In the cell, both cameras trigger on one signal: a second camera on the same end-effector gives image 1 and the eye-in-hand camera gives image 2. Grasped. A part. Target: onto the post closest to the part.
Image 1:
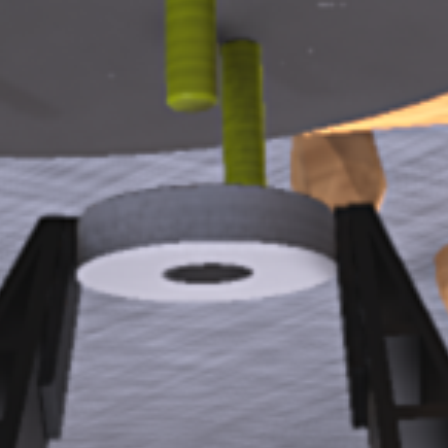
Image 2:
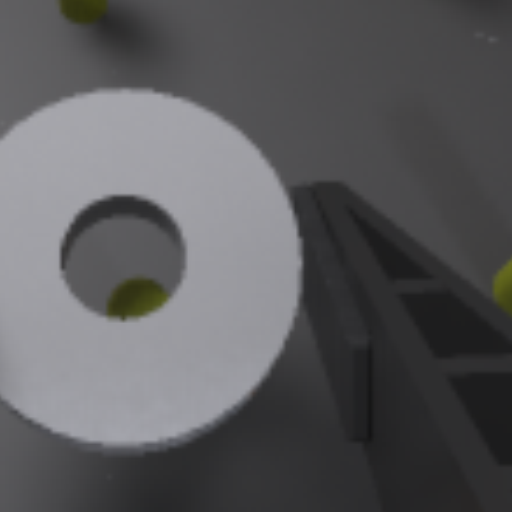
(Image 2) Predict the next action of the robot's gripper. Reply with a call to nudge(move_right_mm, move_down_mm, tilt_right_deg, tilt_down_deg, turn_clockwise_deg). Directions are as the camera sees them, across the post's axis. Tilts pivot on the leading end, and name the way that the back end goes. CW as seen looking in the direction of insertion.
nudge(1.4, -0.1, 0, 0, 0)
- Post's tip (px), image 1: (192, 105)
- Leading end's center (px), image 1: (206, 219)
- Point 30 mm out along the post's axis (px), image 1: (197, 350)
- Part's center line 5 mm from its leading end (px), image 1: (207, 260)
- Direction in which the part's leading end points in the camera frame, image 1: [-0.03, -0.88, 0.47]
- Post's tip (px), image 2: (139, 308)
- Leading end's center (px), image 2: (123, 274)
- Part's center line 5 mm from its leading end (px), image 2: (123, 260)
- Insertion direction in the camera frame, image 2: [0.00, 0.46, 0.89]
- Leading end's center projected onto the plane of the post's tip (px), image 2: (125, 309)
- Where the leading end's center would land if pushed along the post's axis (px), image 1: (203, 104)
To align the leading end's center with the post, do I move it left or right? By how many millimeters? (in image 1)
Left, 1.4 mm
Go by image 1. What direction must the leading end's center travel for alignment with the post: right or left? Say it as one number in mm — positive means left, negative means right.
1.4
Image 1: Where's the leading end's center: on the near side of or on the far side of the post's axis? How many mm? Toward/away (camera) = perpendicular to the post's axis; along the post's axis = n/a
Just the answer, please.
Near side, 0.1 mm
